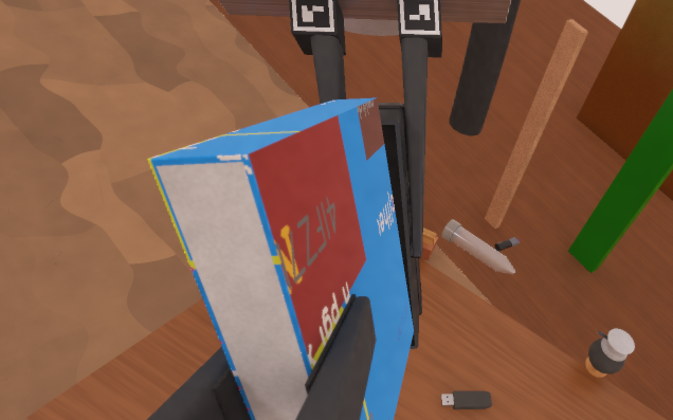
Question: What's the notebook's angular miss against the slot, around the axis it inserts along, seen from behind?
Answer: 3 degrees counterclockwise

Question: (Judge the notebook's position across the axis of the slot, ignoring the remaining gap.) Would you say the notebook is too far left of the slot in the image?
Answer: Yes

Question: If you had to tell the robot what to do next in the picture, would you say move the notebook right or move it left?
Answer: I'd say move it right.

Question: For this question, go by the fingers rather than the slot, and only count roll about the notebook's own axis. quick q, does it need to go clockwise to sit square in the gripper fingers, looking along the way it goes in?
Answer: yes

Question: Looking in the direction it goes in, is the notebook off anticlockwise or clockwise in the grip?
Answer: anticlockwise

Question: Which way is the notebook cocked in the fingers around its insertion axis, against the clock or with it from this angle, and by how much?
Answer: Against the clock, 2°

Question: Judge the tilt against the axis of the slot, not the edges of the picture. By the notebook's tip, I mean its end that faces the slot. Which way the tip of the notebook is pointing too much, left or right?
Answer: It points too much to the right.

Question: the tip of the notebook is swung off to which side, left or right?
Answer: right

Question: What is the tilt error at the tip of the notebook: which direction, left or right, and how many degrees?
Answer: Right, 6°

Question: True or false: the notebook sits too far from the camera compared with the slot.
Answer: False
